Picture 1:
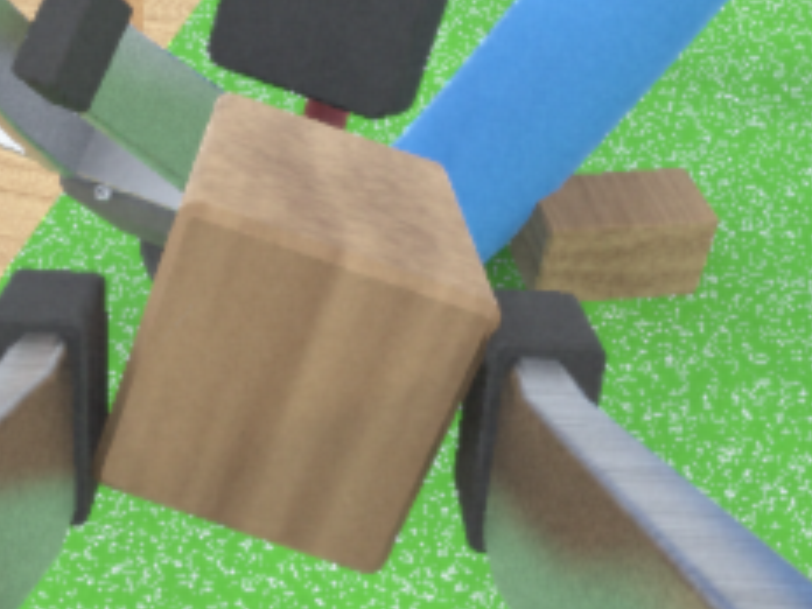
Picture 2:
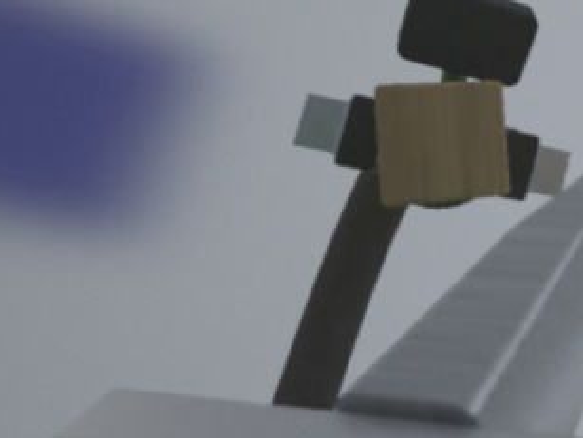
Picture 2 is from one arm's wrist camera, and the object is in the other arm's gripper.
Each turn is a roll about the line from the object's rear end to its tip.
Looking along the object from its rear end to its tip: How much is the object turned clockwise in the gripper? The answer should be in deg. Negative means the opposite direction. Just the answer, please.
17
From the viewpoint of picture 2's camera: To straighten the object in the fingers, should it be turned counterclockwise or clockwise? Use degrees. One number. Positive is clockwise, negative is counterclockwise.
17
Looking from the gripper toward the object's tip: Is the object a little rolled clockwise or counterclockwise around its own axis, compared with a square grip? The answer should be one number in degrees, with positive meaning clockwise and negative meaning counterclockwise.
17
